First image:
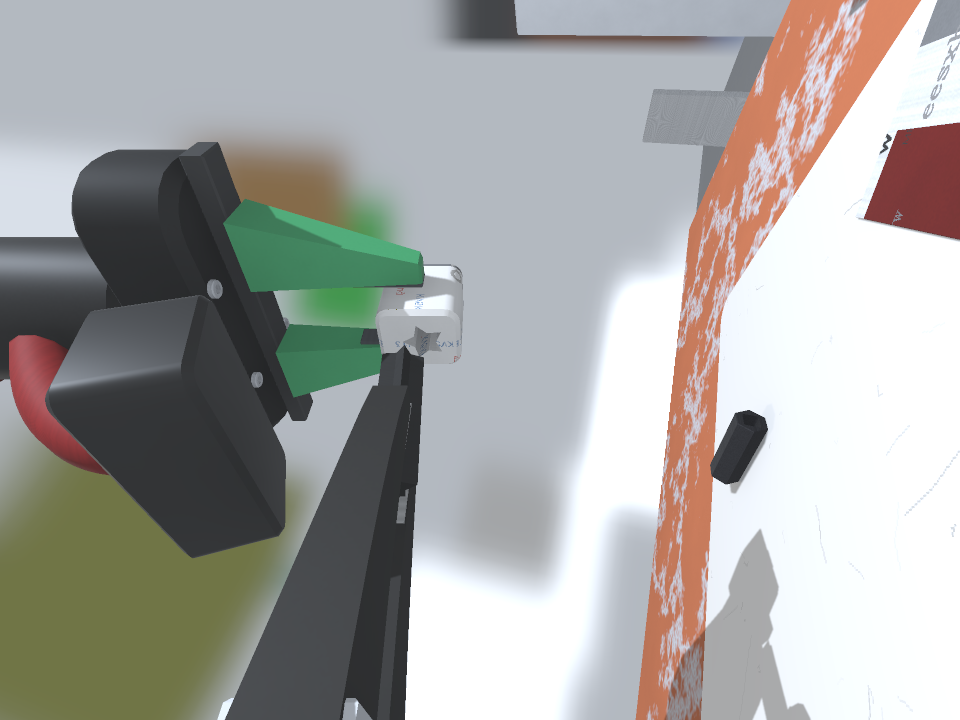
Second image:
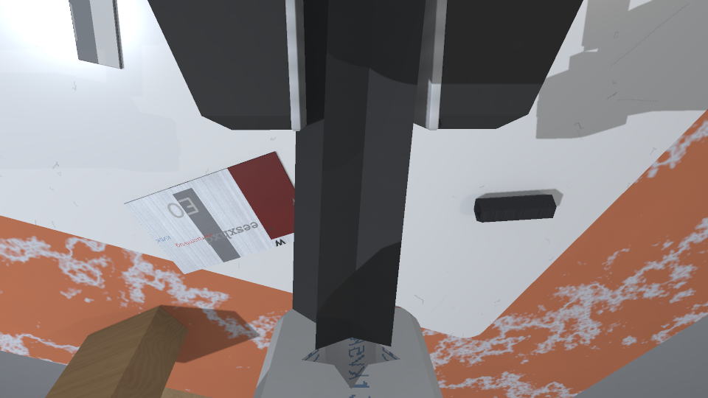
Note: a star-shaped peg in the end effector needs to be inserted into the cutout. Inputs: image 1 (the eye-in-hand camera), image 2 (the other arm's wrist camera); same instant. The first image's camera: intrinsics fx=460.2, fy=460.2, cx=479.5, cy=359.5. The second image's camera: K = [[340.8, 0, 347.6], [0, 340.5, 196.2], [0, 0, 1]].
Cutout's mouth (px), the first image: (424, 342)
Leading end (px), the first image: (403, 360)
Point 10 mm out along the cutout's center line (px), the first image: (420, 365)
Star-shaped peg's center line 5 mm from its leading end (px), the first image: (401, 373)
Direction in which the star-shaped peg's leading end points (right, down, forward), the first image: [-0.05, -0.72, 0.69]
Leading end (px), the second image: (346, 317)
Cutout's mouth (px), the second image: (350, 347)
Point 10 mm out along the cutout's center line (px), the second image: (350, 277)
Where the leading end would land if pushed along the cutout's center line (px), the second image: (347, 380)
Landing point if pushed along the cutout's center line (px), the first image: (406, 340)

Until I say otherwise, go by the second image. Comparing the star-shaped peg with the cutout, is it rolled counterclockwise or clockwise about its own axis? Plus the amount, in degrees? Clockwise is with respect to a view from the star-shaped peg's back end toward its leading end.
29° clockwise

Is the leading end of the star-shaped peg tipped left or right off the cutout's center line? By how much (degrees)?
3° left

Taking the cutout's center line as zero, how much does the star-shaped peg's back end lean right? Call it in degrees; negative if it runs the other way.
3

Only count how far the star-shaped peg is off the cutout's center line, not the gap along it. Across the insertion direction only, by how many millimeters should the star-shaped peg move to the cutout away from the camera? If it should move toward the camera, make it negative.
+5.1 mm

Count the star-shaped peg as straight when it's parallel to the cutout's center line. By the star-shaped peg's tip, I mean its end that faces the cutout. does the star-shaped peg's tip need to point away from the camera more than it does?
yes

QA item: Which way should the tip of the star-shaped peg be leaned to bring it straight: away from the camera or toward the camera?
The tip should be leaned 3° away from the camera.

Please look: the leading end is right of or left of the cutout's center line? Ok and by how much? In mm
0.4 mm left

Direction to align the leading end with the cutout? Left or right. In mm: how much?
0.4 mm right

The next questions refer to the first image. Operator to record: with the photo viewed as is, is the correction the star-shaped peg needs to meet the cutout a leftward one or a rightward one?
Rightward

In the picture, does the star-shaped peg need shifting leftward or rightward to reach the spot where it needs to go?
It needs shifting rightward.

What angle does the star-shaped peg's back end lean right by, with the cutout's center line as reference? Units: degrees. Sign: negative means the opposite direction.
3

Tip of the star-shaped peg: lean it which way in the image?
Right
